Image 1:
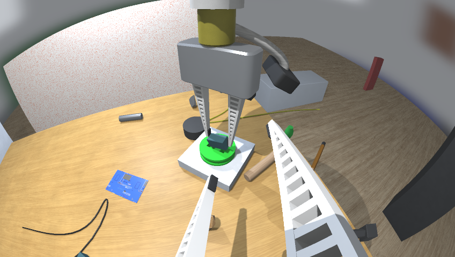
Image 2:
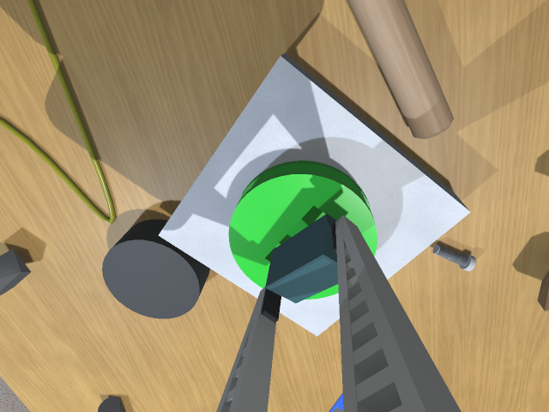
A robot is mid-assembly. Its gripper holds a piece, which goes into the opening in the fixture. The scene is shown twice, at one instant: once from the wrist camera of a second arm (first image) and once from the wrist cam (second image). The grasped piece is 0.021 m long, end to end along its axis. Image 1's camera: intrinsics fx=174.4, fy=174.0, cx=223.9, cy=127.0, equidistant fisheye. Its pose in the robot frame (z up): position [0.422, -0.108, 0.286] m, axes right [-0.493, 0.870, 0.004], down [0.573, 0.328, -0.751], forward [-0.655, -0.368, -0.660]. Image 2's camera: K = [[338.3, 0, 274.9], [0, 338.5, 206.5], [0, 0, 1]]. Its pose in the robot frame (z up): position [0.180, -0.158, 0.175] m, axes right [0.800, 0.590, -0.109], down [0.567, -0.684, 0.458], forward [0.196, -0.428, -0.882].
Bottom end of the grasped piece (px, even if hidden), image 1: (220, 145)
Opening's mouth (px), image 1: (217, 146)
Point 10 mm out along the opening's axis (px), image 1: (217, 142)
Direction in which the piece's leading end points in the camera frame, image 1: [0.34, 0.72, 0.61]
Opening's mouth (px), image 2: (303, 243)
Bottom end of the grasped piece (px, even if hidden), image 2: (312, 241)
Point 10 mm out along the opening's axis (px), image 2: (302, 256)
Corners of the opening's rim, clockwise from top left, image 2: (313, 205), (344, 228), (293, 277), (264, 258)
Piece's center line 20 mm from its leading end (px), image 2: (308, 280)
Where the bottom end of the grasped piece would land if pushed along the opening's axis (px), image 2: (312, 233)
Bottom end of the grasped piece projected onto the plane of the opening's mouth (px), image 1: (220, 147)

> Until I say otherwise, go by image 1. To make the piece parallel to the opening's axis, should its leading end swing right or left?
Left

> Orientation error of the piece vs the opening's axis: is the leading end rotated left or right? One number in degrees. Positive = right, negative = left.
20

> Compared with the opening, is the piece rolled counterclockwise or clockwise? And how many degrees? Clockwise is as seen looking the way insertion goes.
Clockwise, 3 degrees

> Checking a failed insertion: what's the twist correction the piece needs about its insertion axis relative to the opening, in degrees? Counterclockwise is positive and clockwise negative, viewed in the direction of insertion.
3°

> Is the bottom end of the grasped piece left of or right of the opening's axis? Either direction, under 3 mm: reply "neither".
Right

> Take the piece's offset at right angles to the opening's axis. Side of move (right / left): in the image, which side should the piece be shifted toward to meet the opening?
Left

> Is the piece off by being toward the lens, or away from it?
Toward the lens, 3.7 mm.
